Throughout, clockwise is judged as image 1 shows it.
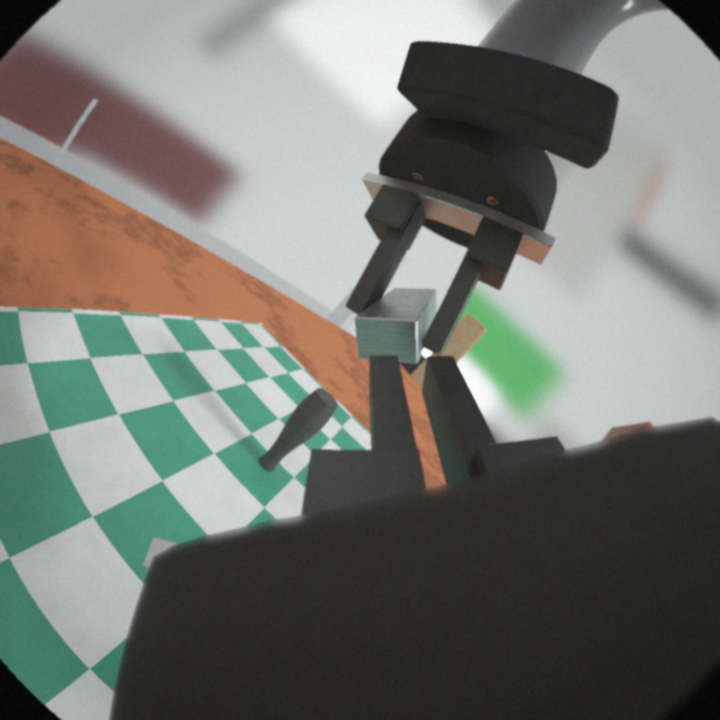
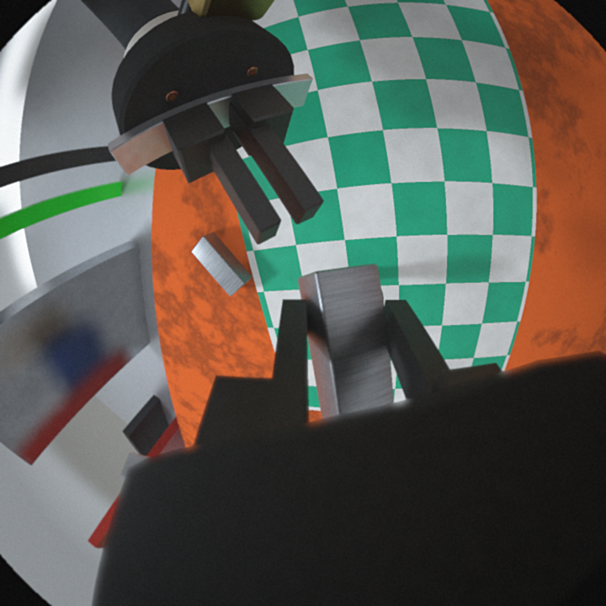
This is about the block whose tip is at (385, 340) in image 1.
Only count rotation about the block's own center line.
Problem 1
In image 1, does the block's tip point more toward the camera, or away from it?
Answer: toward
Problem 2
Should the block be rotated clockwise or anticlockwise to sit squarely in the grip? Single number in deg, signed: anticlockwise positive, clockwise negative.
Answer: -21
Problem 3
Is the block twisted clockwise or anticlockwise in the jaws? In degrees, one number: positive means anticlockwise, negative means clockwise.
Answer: 21
